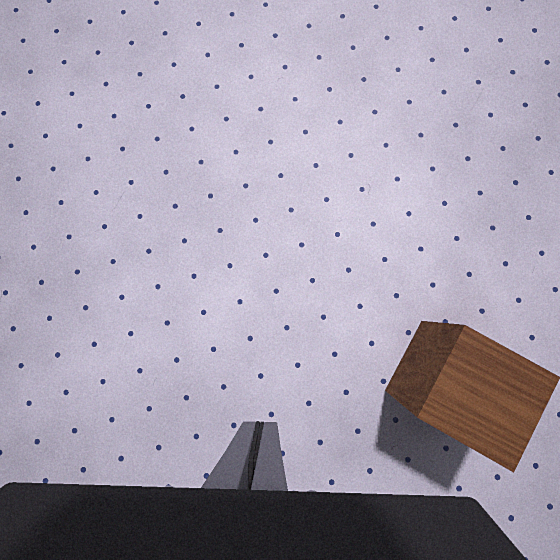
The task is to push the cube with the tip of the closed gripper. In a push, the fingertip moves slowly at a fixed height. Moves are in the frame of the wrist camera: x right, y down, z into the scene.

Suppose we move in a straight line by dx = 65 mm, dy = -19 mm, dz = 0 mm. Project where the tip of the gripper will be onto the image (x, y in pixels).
(411, 396)

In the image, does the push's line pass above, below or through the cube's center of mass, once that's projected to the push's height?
Through it

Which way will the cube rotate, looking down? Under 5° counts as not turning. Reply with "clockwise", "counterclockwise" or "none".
none
